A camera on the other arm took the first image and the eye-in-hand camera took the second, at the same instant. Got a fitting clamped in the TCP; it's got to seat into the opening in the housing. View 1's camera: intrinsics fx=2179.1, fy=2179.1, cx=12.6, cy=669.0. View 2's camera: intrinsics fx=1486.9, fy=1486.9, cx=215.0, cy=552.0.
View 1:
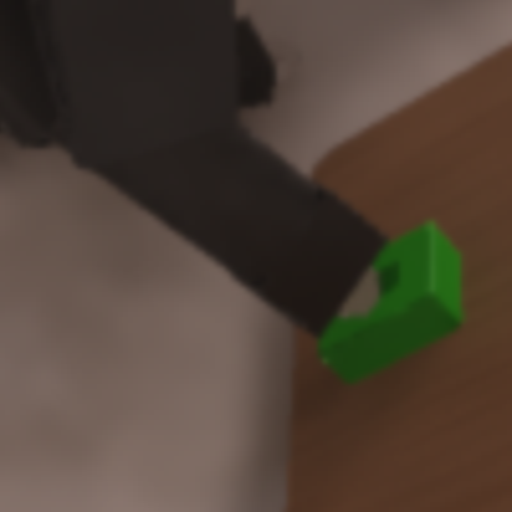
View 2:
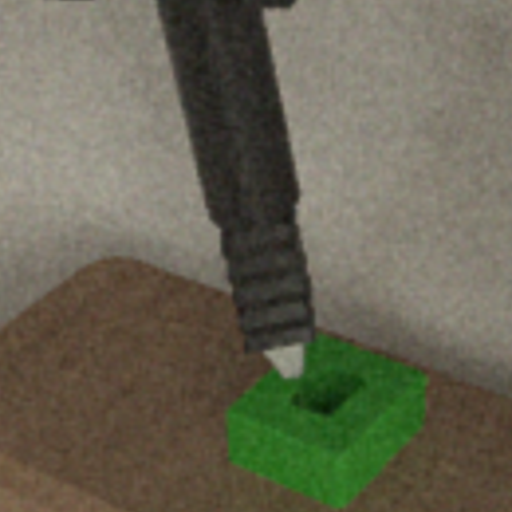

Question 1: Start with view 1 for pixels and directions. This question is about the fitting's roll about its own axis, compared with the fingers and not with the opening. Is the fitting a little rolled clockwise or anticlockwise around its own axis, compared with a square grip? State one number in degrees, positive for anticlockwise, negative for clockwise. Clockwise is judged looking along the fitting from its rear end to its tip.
-2
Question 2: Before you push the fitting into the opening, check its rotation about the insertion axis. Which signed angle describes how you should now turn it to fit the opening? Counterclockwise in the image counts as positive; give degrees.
-37°
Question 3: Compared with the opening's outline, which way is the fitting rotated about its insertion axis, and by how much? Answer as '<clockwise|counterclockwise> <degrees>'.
counterclockwise 37
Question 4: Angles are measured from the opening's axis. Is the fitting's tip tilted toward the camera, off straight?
No.
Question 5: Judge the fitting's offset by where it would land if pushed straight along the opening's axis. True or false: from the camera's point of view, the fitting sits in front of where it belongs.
True
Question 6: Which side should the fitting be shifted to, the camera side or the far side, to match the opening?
The far side, 3.4 mm.
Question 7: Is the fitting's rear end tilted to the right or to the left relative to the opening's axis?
left
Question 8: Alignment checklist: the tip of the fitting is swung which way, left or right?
right
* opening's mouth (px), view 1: (373, 286)
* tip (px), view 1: (369, 303)
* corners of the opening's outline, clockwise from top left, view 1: (348, 287), (399, 259), (399, 286), (347, 314)
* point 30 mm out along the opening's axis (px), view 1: (204, 100)
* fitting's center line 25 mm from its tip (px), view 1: (225, 191)
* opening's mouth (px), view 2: (327, 390)
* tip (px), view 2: (291, 370)
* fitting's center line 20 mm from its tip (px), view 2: (244, 161)
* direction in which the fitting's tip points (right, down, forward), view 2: [0.23, 0.80, 0.56]
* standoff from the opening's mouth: 0.9 mm
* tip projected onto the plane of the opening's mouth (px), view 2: (292, 378)
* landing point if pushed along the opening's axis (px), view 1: (374, 308)
